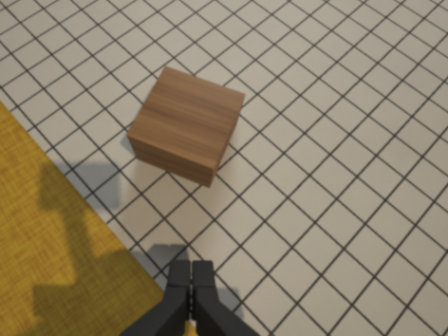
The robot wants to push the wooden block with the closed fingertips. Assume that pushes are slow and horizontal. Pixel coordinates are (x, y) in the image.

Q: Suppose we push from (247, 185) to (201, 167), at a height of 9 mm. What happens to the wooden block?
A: It slides, and turns clockwise by about 20° (seen from above).
